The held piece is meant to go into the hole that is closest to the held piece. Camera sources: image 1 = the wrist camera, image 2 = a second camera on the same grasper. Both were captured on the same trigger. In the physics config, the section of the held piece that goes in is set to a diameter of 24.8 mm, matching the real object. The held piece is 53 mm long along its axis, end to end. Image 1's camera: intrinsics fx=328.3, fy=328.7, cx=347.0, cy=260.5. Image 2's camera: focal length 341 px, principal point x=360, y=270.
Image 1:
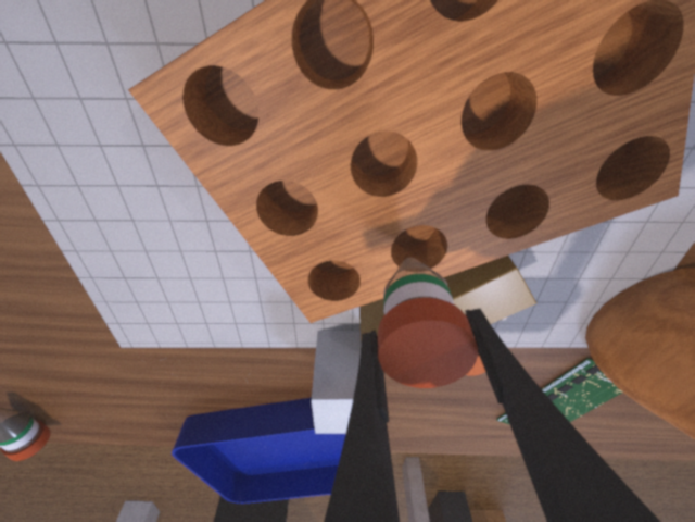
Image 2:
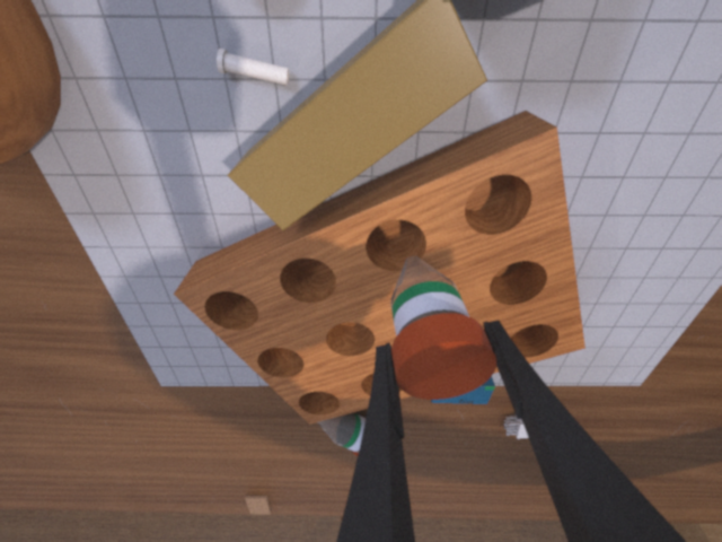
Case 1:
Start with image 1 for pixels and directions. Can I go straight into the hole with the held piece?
No. Tilt the held piece's rear end 2° right and 5° farther from the camera, pivoting on its tip. Shift the held piece 5.5 mm right and 2.4 mm farther from the camera. Then push it straight in.
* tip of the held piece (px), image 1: x=410, y=263
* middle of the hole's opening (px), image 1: x=419, y=249
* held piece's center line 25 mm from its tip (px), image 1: x=416, y=299
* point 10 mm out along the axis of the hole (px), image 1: x=423, y=262
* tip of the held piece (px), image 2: x=412, y=261
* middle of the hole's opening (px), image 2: x=395, y=246
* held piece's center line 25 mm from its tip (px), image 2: x=425, y=305
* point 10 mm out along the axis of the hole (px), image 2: x=398, y=259
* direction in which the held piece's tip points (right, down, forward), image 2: [-0.07, -0.64, 0.76]
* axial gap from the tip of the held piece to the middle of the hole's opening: 11.1 mm
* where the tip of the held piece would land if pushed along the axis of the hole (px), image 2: x=409, y=247
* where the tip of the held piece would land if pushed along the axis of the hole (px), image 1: x=406, y=249
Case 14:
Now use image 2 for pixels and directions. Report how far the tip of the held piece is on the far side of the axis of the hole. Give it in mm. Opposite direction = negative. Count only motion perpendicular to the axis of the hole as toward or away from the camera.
1.8
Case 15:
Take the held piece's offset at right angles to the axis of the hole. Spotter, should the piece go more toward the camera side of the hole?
Yes
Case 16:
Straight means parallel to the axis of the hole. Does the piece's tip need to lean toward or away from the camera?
It needs to lean away from the camera.
